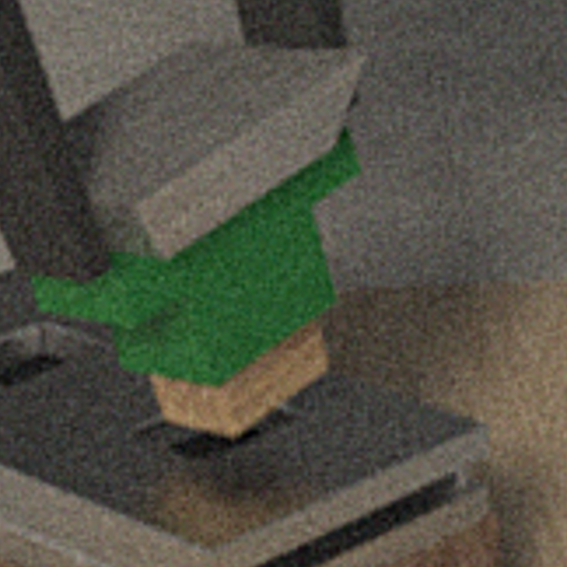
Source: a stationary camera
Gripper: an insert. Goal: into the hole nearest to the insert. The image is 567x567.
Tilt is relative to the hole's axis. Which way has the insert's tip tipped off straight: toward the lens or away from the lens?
Away from the lens, by 3°.

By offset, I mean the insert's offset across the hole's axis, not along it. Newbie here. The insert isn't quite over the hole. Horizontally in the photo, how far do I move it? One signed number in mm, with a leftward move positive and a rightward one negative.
+6.0 mm

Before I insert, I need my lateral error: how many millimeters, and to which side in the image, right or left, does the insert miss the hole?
6.0 mm, right

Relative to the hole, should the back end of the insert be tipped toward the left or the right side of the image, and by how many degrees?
Toward the right side, 13 degrees

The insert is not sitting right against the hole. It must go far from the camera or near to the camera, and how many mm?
Far from the camera, by 7.5 mm.

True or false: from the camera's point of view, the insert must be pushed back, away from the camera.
True

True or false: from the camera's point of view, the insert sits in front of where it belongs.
True
